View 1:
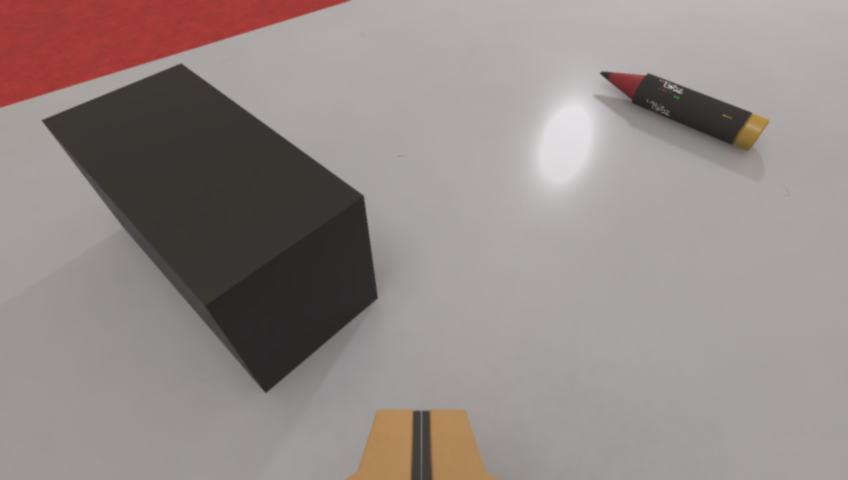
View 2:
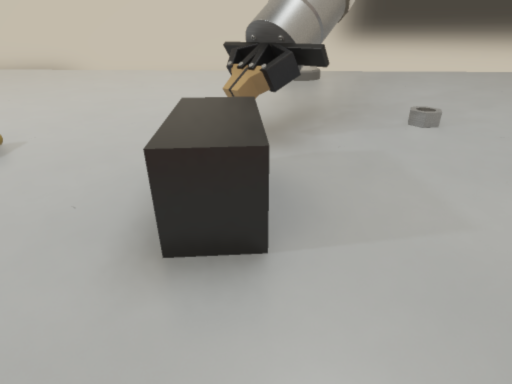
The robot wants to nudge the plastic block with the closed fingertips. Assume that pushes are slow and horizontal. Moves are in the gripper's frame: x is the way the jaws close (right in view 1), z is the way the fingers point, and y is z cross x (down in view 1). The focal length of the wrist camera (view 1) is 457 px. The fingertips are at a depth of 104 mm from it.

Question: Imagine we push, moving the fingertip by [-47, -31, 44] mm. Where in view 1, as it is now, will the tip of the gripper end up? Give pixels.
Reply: [265, 260]

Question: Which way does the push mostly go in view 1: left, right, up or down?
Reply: up

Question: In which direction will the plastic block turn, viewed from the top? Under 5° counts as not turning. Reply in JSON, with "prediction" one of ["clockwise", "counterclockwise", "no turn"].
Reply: {"prediction": "no turn"}
